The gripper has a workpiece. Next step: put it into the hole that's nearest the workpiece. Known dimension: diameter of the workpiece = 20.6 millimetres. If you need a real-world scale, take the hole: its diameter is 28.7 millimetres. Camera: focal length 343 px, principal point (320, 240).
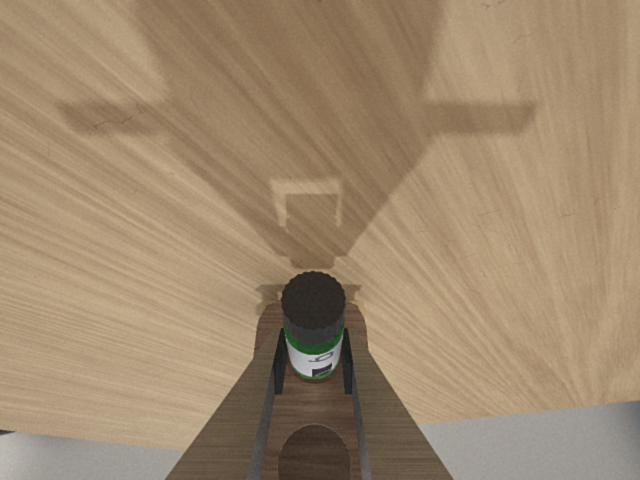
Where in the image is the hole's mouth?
(315, 351)
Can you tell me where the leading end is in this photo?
(314, 354)
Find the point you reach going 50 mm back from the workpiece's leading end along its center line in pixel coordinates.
(313, 299)
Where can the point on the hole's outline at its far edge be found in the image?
(314, 323)
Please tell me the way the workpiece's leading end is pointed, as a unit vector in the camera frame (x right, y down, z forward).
[-0.01, 0.60, 0.80]
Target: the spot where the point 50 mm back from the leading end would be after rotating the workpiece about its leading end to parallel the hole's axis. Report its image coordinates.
(312, 298)
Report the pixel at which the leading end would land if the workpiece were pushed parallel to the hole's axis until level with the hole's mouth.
(315, 367)
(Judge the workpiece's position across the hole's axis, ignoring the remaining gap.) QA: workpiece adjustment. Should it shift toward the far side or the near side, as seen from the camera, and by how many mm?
Far side, 7 mm
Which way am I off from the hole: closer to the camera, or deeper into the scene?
Closer to the camera.
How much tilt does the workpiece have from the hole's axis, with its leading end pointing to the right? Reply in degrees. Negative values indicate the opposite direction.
0
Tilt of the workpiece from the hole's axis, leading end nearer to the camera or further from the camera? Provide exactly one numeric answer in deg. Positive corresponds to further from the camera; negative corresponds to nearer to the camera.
1
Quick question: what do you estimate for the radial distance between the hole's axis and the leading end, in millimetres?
7 mm
